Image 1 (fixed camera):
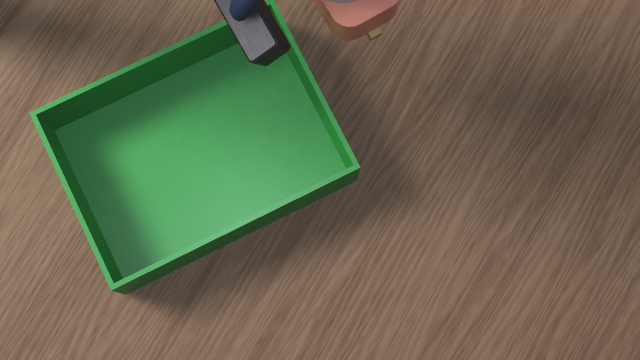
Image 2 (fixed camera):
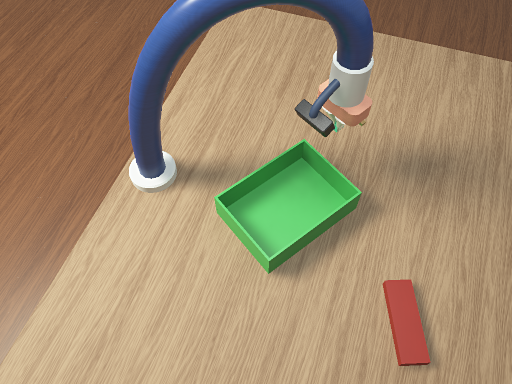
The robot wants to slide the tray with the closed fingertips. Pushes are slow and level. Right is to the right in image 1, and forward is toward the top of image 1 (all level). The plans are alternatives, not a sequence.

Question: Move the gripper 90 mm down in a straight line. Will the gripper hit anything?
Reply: No.

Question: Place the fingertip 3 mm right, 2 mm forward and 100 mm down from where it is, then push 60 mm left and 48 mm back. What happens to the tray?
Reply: It slides along with almost no turn.

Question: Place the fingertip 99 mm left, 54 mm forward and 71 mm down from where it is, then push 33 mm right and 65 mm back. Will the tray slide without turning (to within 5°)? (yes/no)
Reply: no

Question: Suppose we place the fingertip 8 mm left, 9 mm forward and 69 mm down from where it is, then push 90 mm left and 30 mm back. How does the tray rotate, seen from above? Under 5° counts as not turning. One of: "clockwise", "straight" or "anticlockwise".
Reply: anticlockwise

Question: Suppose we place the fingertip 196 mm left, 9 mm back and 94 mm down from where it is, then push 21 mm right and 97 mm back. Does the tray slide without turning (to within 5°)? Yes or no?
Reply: No

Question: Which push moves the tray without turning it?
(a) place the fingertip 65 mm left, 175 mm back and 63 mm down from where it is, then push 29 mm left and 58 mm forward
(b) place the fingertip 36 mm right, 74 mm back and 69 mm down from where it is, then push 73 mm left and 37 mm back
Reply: (a)

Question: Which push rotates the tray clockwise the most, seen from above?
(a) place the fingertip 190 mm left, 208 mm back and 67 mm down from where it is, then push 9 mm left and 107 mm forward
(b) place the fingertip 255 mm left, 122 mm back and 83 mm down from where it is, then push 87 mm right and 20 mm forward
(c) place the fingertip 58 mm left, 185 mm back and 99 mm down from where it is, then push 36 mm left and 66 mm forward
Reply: (a)

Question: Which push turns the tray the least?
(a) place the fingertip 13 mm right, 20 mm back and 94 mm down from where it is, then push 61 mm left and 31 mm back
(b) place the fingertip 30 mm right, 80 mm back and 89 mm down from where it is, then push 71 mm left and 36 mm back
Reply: (a)
